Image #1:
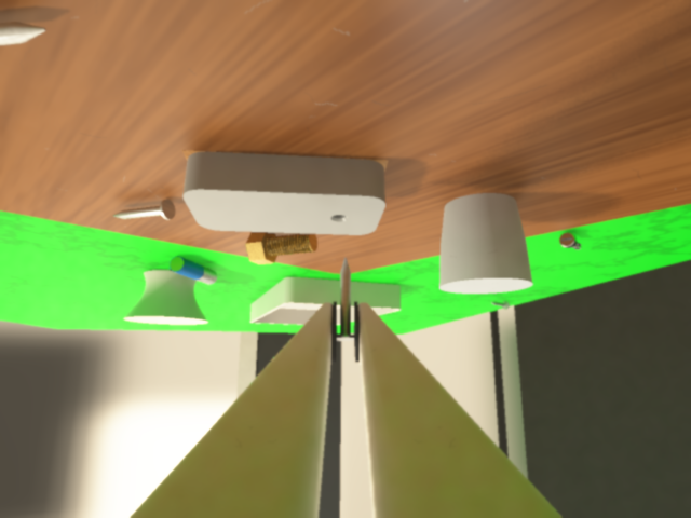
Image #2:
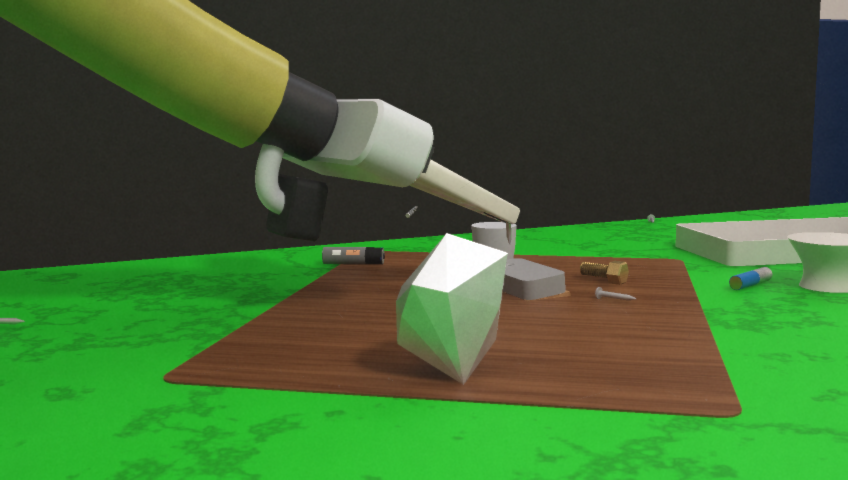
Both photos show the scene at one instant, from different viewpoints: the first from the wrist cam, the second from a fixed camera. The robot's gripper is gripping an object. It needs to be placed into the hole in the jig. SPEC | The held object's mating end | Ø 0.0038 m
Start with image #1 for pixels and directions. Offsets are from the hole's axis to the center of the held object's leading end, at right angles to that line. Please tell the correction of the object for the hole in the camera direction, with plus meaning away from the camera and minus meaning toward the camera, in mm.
-2.5 mm
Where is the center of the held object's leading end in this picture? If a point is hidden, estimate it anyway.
(345, 257)
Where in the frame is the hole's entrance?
(339, 218)
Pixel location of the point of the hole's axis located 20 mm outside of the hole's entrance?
(339, 272)
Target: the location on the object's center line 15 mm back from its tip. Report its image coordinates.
(345, 299)
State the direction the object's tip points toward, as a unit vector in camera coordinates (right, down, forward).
[0.00, -0.95, 0.31]
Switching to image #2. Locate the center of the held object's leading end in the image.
(509, 244)
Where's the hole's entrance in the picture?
(510, 264)
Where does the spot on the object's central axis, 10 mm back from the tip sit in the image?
(508, 231)
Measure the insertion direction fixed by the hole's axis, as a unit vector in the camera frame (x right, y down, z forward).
[0.09, 0.98, 0.19]
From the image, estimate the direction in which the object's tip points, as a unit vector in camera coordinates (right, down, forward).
[0.09, 0.98, 0.19]
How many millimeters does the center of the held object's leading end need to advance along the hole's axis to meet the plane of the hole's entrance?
14.0 mm
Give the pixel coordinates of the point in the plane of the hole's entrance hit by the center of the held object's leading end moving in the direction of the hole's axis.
(511, 263)
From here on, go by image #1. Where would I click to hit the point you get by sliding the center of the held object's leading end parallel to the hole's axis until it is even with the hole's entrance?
(345, 221)
